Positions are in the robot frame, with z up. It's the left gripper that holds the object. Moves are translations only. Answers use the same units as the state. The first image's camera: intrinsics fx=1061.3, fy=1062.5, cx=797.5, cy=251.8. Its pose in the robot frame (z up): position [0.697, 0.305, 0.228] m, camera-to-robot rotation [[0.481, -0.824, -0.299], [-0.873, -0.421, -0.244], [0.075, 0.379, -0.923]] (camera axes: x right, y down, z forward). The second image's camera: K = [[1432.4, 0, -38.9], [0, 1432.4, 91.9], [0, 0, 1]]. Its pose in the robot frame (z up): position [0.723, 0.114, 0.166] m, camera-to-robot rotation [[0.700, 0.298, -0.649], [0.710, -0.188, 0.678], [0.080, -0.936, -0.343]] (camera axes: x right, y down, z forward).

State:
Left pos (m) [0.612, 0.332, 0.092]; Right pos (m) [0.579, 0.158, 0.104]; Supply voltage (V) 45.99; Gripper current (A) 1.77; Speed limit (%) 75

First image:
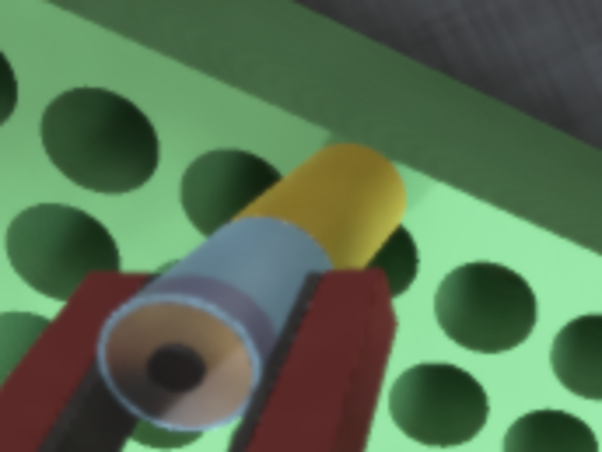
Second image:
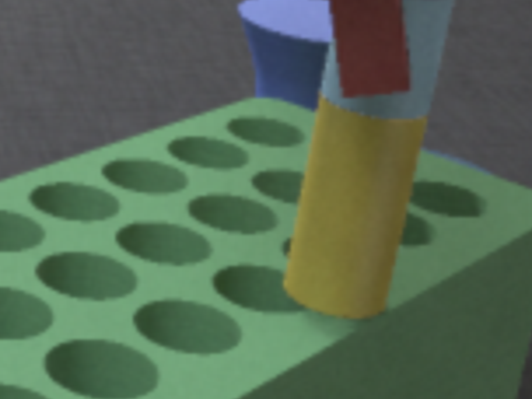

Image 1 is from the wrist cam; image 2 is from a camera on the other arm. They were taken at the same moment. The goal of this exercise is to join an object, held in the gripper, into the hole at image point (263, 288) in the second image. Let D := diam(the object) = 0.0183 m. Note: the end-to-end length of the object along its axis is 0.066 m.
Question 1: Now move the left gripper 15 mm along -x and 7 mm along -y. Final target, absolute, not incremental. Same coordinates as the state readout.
[0.597, 0.325, 0.092]
